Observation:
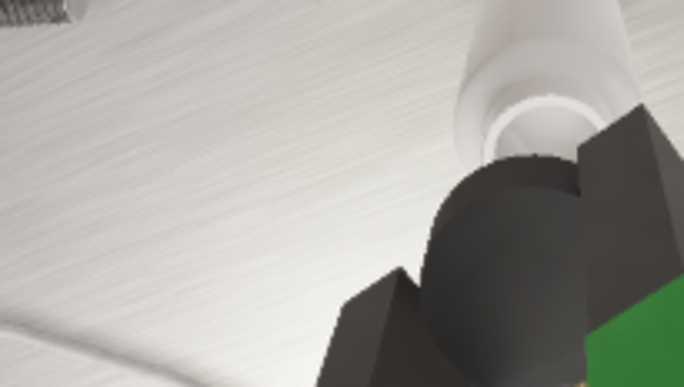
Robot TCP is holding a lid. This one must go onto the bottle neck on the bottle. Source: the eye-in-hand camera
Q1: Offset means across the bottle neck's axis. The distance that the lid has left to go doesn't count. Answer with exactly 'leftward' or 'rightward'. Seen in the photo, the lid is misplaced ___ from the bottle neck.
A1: leftward

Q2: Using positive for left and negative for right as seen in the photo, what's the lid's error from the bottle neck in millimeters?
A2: +2.1 mm

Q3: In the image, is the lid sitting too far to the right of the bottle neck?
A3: No

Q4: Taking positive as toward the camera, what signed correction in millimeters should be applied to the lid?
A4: -3.2 mm

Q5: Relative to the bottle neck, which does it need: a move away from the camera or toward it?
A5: away
